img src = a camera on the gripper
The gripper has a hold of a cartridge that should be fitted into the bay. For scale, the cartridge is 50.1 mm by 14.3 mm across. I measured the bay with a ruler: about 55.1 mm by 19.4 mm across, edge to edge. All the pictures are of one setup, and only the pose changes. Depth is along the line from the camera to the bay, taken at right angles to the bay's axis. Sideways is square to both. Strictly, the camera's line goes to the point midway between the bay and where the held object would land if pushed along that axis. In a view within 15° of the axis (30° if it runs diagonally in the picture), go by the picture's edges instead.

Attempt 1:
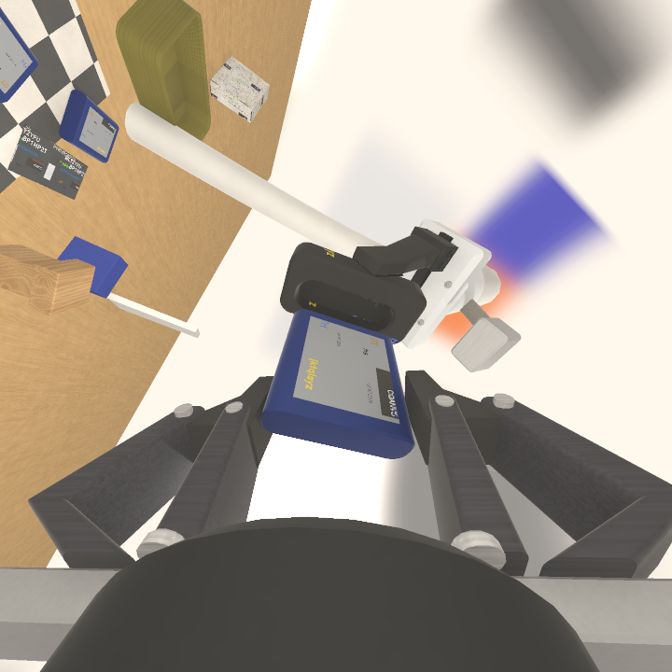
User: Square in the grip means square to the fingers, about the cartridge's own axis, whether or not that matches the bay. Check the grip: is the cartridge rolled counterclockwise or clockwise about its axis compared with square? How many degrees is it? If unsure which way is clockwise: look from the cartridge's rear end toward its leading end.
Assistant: 25 degrees clockwise

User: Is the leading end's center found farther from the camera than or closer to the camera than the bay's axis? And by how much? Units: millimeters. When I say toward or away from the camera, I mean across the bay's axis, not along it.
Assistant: 0.5 mm farther

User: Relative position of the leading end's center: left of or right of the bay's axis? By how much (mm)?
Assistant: 1.2 mm left

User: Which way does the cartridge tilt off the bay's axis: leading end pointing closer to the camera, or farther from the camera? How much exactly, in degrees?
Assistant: 0 degrees
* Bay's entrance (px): x=345, y=308
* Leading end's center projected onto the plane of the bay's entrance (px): x=343, y=309

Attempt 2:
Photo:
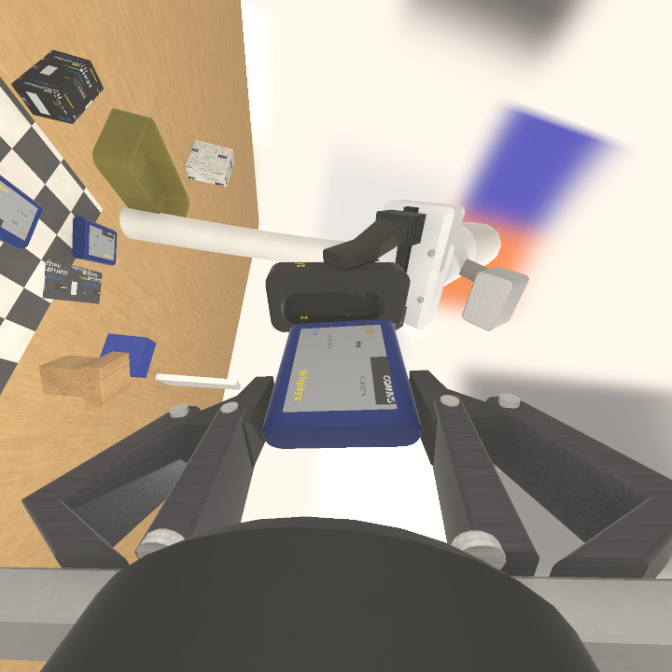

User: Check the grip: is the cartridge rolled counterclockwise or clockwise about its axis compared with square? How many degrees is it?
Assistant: 0 degrees

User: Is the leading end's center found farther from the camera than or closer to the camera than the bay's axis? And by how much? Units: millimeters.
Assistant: 0.5 mm farther

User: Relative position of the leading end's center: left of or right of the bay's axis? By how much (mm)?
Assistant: 2.6 mm right

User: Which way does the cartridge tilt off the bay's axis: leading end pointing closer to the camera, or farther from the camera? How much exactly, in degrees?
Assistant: 4 degrees closer
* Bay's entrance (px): x=333, y=310
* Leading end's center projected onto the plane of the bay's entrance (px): x=338, y=310

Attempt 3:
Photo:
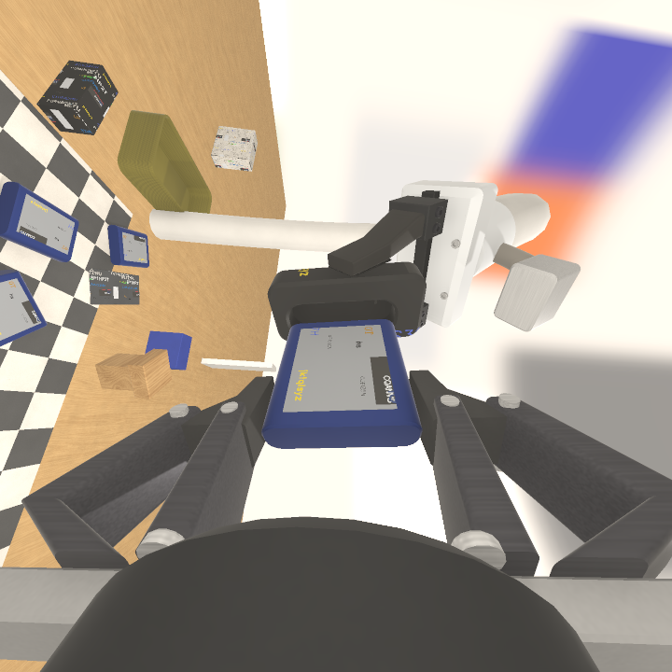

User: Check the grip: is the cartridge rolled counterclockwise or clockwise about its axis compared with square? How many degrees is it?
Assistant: 0 degrees

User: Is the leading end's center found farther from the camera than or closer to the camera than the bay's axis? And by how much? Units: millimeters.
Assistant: 0.0 mm

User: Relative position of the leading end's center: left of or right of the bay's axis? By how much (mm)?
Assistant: 0.0 mm

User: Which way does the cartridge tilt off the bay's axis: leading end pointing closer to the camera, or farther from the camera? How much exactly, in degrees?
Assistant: 0 degrees
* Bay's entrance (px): x=341, y=319
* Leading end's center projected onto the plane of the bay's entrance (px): x=341, y=319

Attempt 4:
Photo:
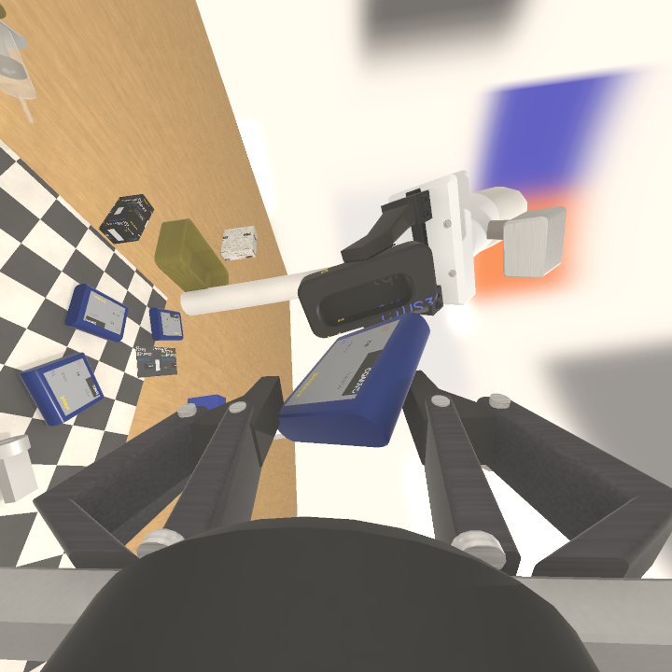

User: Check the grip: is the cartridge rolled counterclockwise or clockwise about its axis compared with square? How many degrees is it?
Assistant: 33 degrees counterclockwise

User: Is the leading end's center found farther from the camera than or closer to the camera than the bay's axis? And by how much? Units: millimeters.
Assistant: 7.1 mm farther
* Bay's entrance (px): x=365, y=302
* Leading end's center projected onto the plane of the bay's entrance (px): x=367, y=313
